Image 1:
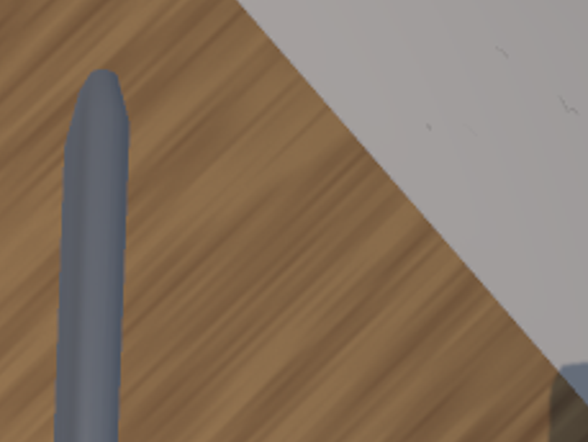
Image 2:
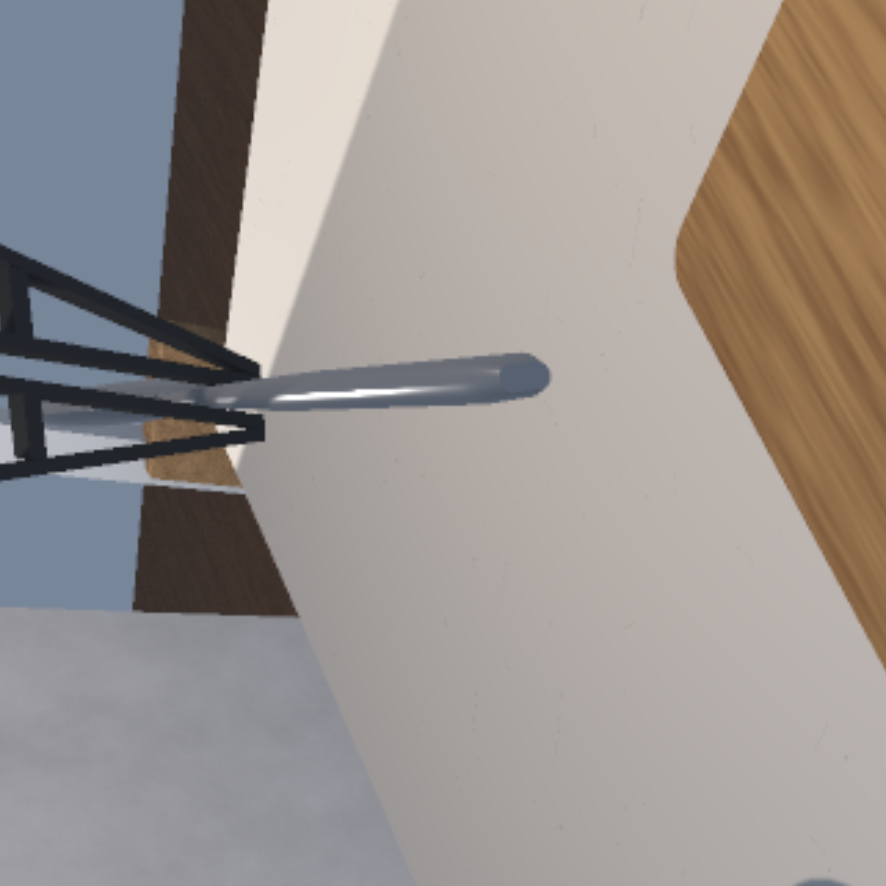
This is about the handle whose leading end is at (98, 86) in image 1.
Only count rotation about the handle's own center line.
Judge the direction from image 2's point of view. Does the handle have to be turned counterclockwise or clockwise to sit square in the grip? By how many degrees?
Clockwise, 16.9 deg
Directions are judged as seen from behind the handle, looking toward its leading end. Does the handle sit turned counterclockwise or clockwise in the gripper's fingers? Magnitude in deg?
Clockwise, 16.9 deg
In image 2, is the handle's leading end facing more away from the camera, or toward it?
Toward
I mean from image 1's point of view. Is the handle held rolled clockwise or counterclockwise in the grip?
Clockwise
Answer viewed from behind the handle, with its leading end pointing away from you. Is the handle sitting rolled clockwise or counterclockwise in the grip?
Clockwise
